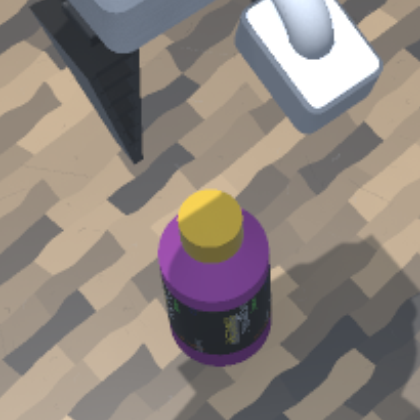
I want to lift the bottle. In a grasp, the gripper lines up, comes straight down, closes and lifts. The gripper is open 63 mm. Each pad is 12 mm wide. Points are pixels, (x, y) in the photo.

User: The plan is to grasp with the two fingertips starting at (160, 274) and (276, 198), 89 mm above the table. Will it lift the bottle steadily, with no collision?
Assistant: Yes
